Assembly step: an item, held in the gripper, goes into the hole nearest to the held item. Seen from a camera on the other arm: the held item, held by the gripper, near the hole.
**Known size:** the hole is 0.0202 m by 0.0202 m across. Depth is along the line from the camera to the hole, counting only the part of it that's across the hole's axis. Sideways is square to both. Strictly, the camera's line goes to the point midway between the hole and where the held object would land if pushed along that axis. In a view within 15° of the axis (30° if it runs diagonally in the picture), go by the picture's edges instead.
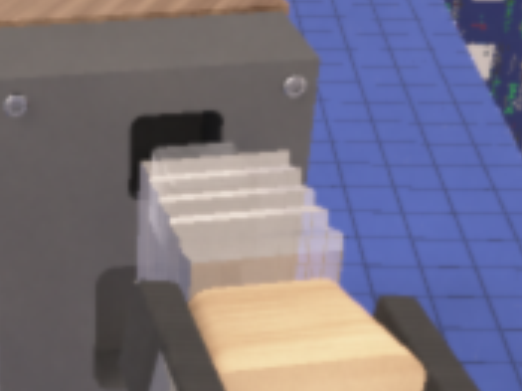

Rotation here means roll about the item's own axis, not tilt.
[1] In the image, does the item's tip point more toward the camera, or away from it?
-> away

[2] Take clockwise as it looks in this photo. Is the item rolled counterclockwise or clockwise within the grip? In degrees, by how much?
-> counterclockwise, 9.9 deg

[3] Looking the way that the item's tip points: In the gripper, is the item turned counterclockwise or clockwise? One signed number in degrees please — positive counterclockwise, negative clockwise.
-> +9.9
